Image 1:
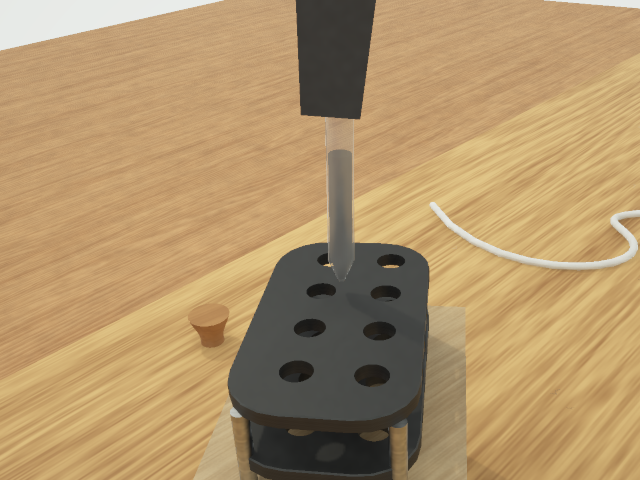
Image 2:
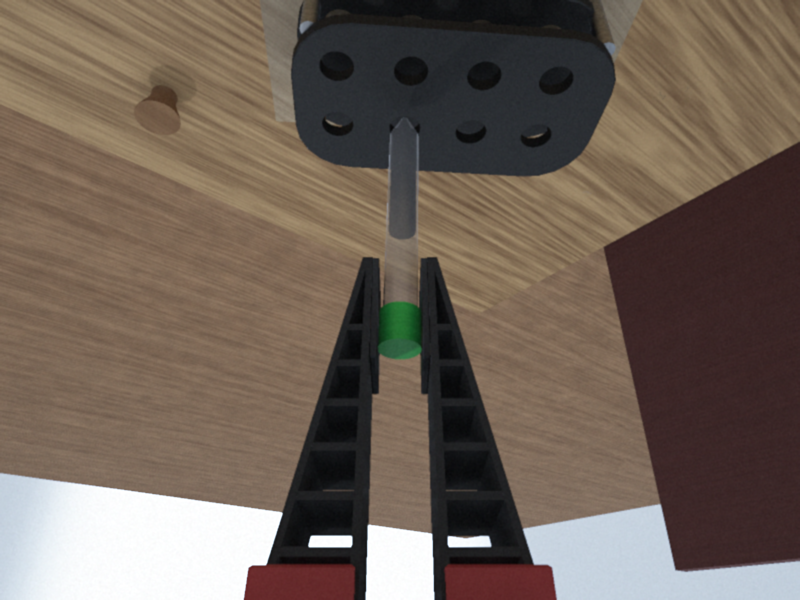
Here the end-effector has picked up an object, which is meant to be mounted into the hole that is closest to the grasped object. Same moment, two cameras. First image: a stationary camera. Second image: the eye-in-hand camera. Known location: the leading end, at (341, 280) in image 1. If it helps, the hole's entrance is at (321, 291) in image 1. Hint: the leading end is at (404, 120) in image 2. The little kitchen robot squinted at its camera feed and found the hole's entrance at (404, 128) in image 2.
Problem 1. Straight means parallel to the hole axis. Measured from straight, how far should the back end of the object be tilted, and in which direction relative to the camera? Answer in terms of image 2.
2.2°, away from the camera

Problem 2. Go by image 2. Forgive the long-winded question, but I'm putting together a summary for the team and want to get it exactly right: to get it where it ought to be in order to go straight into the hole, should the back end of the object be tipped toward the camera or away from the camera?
Away

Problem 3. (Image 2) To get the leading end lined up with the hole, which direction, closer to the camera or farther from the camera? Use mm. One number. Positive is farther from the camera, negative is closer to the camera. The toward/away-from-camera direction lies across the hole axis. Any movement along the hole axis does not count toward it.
7

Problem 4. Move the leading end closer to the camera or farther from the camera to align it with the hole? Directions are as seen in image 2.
farther

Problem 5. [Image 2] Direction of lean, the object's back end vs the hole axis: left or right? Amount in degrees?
left, 1.1°
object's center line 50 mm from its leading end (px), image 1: (339, 131)
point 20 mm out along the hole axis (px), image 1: (317, 236)
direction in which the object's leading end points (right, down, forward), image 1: [0.02, 0.89, 0.45]
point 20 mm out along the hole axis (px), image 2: (405, 175)
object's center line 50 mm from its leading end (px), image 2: (401, 251)
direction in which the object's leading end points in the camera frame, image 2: [0.02, -0.84, 0.55]
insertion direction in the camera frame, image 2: [0.00, -0.86, 0.52]
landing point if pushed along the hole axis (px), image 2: (404, 111)
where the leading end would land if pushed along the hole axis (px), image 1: (342, 290)
